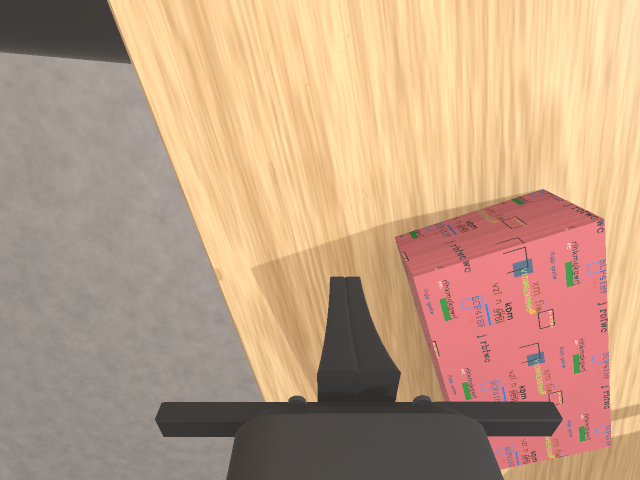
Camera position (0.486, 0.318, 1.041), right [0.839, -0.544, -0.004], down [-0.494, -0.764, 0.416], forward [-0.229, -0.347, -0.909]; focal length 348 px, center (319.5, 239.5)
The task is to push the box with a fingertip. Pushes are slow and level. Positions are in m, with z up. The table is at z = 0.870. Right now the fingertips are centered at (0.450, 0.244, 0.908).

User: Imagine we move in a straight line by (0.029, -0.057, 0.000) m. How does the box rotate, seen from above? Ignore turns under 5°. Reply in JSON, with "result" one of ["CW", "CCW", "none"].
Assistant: {"result": "CW"}

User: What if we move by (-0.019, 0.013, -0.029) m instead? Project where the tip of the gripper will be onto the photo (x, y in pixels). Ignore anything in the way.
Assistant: (296, 251)

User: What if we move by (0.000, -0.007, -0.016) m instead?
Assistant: (349, 275)

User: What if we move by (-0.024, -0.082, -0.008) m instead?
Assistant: (381, 399)

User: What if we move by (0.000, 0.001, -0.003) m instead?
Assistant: (343, 277)
